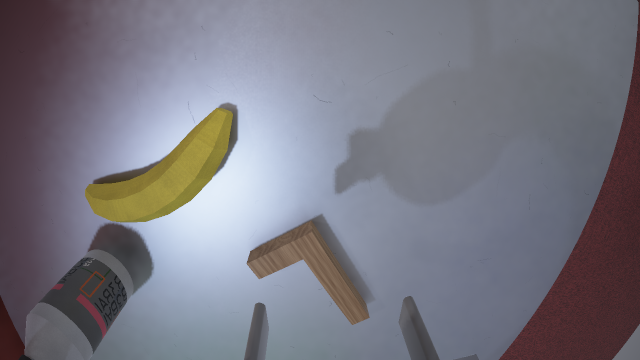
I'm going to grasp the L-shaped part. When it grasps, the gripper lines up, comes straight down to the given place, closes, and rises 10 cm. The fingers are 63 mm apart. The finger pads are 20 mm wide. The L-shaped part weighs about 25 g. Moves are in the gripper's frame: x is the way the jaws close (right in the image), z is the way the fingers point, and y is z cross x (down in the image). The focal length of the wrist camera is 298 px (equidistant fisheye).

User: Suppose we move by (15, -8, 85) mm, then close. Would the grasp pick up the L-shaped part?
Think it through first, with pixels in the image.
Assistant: Open fingertips: (301, 220) and (389, 217)
Their height above the table: 12 mm
Way in: clear.
The fingers overlap it by 5 mm from their tips.
They only catch its edge, so the first finger pushes it aside.
Answer: No

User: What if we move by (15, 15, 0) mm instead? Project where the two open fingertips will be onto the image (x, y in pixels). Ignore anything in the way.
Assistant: (301, 337) and (423, 327)

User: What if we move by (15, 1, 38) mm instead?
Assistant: (300, 271) and (407, 265)

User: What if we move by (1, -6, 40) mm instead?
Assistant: (276, 259) and (385, 256)

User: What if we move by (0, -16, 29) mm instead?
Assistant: (270, 254) and (390, 250)

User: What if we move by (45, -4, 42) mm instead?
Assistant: (353, 258) and (451, 250)

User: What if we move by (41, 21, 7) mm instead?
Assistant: (351, 331) and (459, 317)

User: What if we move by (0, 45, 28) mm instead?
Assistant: (279, 334) and (379, 330)
